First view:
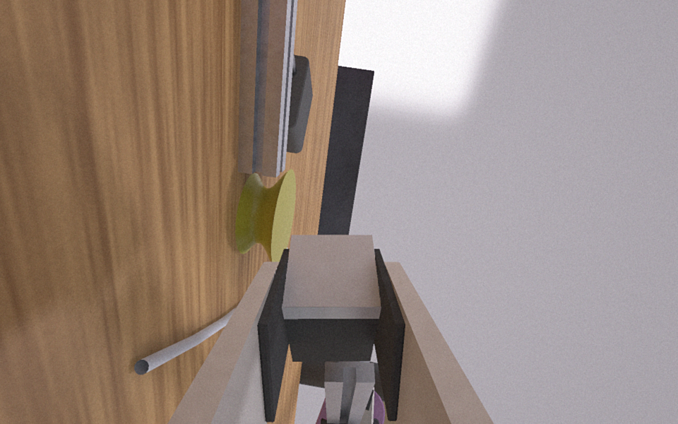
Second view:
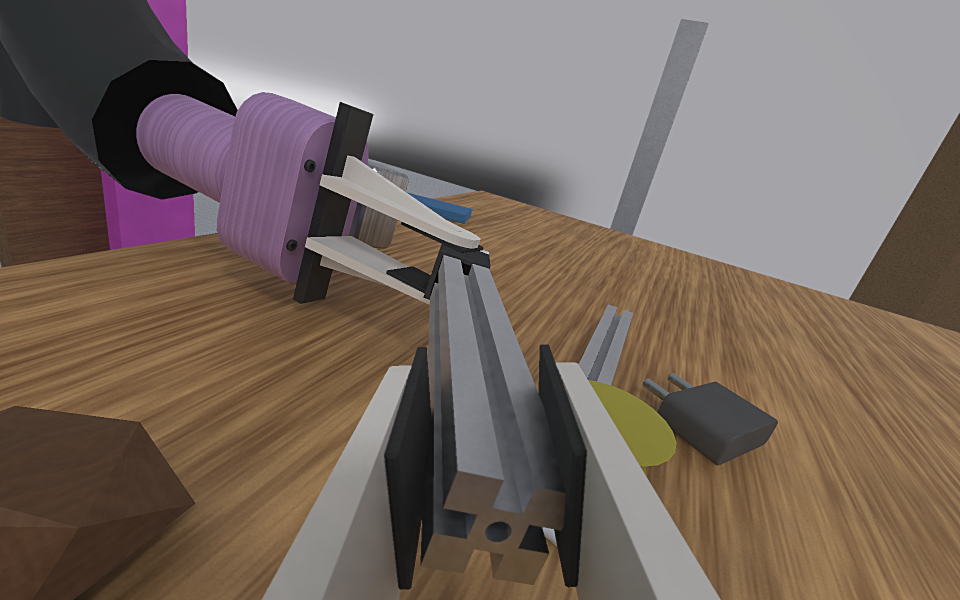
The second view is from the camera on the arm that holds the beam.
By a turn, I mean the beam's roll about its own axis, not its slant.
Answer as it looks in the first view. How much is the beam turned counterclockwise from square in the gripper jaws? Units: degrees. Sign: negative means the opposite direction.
20
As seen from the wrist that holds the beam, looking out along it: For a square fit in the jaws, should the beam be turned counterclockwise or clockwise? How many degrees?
20° counterclockwise
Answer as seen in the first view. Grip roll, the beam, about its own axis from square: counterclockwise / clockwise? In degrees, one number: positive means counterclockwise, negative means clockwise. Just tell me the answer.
20
